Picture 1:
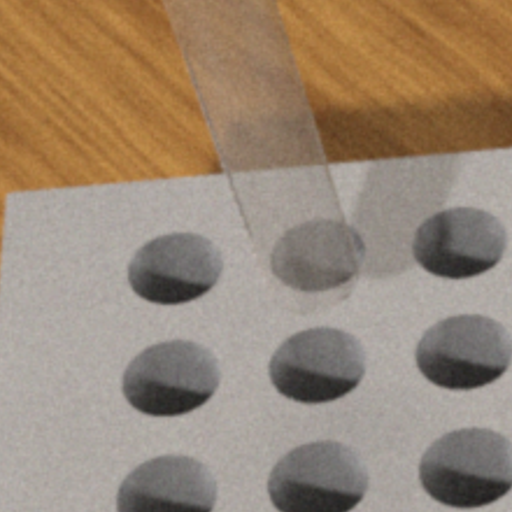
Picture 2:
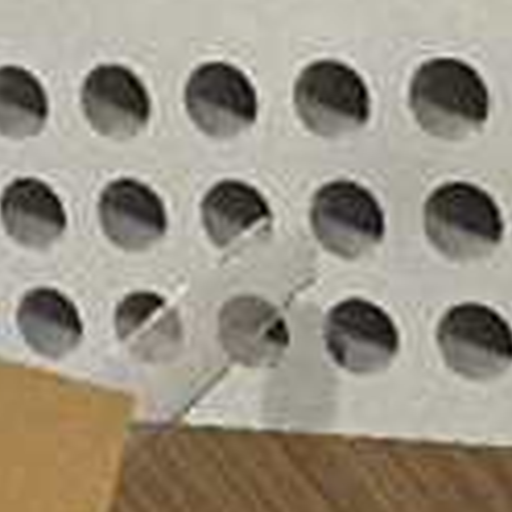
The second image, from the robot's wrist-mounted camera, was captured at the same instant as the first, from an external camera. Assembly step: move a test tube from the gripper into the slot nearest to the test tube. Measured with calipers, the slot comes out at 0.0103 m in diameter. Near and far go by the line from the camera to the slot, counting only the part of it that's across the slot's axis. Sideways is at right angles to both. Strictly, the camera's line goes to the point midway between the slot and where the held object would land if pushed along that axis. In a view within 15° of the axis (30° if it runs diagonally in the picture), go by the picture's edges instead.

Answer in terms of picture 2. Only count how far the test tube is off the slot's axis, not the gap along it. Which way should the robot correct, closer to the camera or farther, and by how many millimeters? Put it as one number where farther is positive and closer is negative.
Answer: -0.9 mm
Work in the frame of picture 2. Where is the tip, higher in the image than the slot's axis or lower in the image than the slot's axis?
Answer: Higher
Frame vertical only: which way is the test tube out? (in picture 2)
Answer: Toward the top
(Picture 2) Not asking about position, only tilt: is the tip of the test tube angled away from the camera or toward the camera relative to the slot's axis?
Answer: Away
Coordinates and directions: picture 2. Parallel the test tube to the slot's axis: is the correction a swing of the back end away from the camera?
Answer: Yes
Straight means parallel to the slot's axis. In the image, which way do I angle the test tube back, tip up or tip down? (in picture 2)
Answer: Tip down
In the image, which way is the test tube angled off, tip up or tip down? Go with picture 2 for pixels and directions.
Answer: Tip up
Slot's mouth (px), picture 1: [318, 365]
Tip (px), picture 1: [314, 281]
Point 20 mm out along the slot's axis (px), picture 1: [287, 235]
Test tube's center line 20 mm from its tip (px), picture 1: [267, 141]
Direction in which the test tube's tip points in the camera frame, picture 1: [0.11, 0.59, 0.80]
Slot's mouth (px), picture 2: [346, 220]
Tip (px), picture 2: [283, 252]
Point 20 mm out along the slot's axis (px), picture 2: [274, 278]
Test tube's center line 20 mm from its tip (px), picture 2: [213, 320]
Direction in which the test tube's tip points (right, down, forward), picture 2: [0.30, -0.22, 0.93]
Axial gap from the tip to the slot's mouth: 13.9 mm
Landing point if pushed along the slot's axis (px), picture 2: [332, 213]
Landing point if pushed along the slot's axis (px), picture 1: [335, 369]
